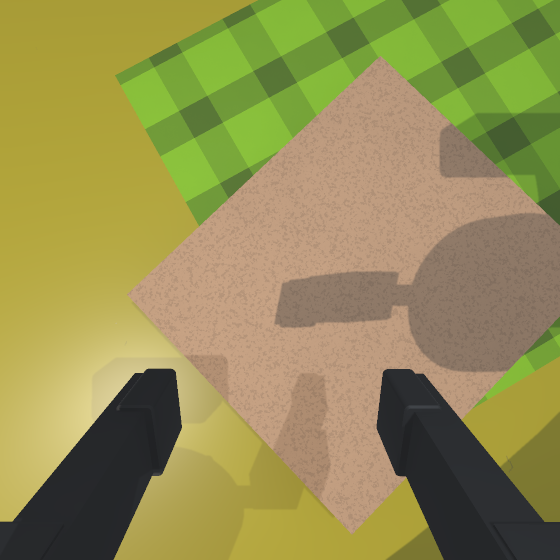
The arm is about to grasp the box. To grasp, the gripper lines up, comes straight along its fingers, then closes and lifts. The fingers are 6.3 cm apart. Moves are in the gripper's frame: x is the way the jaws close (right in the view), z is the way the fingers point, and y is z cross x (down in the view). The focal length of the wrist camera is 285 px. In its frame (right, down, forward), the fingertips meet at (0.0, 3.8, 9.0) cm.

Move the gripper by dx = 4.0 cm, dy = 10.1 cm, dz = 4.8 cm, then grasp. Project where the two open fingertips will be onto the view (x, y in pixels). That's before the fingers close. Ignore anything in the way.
(293, 491) and (402, 491)

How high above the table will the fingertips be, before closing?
1.5 cm

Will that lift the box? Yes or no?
No

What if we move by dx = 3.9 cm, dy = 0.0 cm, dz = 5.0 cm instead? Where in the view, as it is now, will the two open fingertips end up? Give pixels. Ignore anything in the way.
(295, 329) and (425, 330)

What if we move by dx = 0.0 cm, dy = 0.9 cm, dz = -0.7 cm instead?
(175, 440) and (383, 440)
